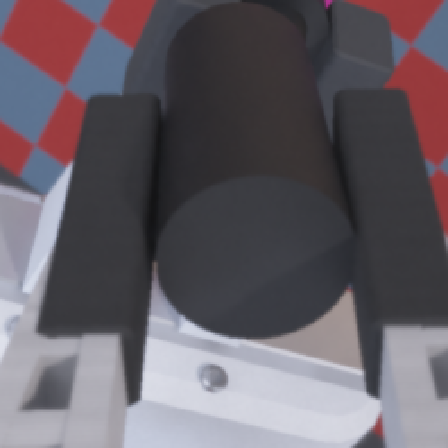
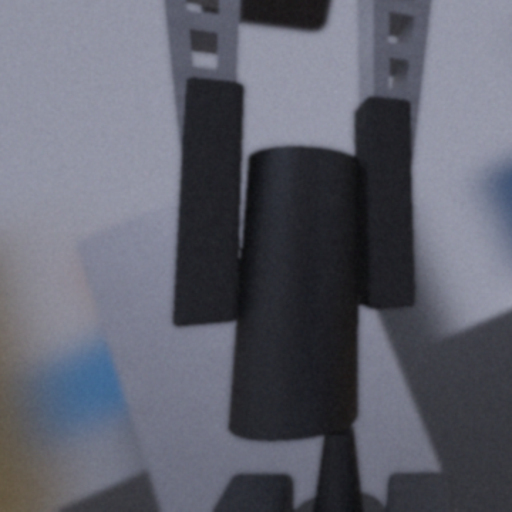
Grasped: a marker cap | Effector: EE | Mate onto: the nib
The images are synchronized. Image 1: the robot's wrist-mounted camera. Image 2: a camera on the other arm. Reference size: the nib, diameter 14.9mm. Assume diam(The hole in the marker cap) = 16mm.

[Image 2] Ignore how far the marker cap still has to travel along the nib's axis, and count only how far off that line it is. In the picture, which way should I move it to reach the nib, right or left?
right
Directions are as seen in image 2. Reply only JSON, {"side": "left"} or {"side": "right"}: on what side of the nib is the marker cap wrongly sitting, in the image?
{"side": "left"}
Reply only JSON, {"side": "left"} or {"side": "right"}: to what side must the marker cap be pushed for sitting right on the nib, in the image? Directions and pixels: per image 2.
{"side": "right"}
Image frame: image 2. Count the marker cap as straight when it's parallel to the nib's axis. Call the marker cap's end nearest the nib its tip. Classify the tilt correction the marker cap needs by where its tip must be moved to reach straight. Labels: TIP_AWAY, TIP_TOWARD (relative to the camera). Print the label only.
TIP_AWAY
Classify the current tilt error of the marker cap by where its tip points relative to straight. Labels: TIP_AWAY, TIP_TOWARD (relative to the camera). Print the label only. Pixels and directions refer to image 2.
TIP_TOWARD
